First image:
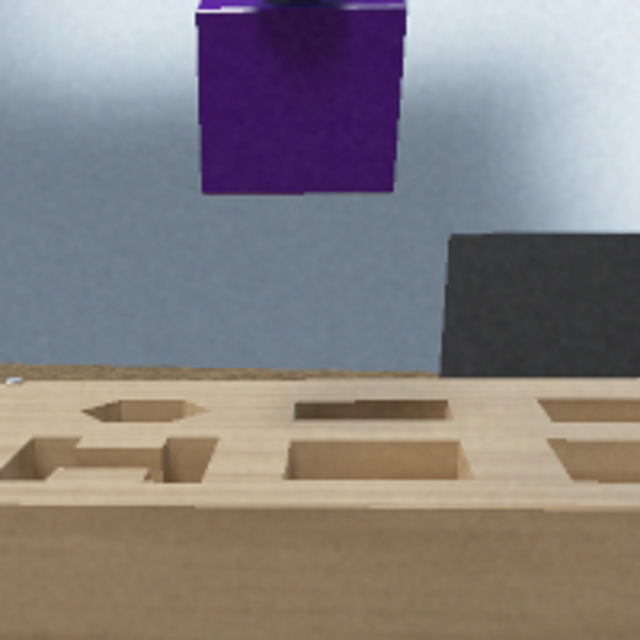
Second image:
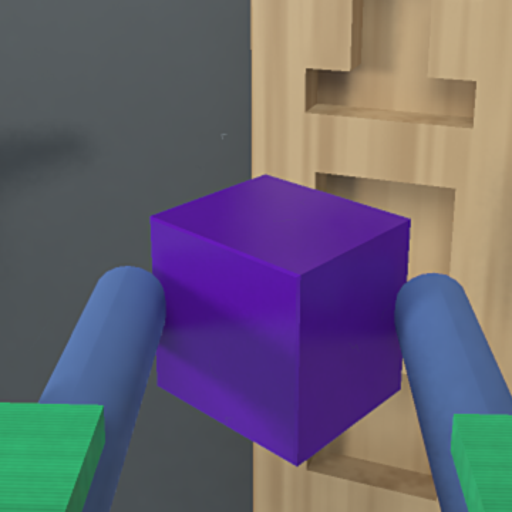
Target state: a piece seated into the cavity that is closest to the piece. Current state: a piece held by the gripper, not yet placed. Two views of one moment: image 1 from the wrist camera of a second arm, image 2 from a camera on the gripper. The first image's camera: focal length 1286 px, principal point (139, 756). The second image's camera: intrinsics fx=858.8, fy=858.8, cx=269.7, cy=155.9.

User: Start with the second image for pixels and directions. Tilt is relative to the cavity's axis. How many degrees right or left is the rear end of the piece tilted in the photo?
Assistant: 22° left.
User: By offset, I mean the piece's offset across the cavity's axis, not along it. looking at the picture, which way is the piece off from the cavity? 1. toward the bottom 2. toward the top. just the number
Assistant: 2
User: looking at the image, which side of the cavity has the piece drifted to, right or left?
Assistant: right
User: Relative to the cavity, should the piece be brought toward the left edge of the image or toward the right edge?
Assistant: It should be brought toward the left edge.
